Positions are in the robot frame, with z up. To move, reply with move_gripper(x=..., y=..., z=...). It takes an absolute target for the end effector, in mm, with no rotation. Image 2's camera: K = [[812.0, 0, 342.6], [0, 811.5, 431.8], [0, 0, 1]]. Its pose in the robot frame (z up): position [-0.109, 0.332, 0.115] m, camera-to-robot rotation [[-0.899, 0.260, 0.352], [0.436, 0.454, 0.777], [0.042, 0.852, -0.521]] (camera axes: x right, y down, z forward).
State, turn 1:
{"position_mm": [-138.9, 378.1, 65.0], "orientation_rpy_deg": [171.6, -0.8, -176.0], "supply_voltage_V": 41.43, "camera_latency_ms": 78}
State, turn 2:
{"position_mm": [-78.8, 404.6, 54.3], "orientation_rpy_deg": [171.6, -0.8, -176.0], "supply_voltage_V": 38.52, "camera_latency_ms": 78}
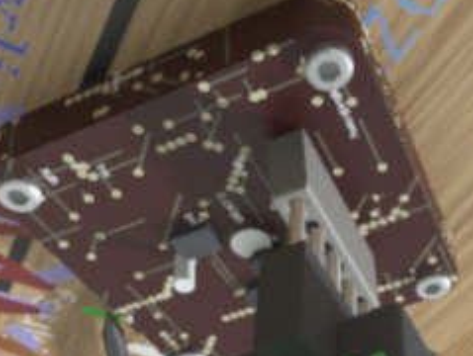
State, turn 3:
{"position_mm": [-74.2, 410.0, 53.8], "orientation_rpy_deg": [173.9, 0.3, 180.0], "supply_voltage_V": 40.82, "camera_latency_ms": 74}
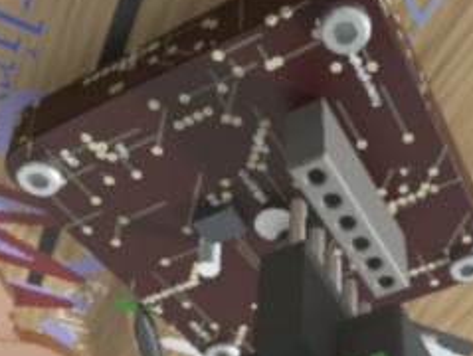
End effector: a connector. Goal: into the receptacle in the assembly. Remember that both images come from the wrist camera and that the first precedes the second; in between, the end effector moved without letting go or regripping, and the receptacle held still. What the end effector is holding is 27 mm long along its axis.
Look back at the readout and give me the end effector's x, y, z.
[-74.2, 410.0, 53.8]

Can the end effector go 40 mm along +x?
move_gripper(x=-34.2, y=410.0, z=53.8)

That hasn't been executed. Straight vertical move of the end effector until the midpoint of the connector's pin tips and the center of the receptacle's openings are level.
move_gripper(x=-74.2, y=410.0, z=40.6)
